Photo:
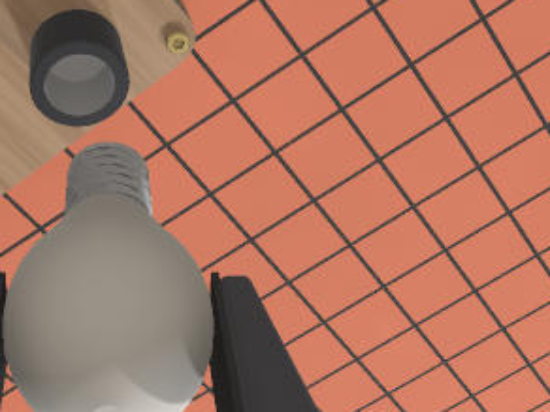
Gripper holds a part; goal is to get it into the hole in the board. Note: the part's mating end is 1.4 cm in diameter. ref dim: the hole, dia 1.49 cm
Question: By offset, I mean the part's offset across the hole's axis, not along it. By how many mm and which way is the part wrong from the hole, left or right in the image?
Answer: 3 mm right

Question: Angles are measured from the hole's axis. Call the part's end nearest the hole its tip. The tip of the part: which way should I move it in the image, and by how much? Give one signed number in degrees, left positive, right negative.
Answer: 5°

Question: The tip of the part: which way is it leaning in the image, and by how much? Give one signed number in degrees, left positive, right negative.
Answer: -5°

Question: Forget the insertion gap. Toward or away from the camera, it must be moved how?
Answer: Away from the camera
